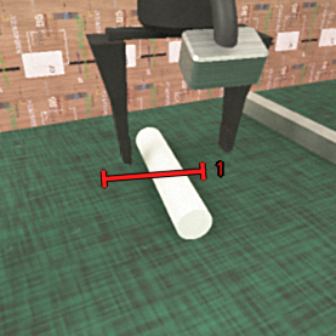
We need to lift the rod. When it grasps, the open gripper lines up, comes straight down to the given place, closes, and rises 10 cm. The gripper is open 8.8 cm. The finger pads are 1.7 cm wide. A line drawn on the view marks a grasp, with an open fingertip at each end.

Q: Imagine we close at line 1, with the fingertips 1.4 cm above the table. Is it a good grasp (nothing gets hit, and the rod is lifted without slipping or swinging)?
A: Yes.
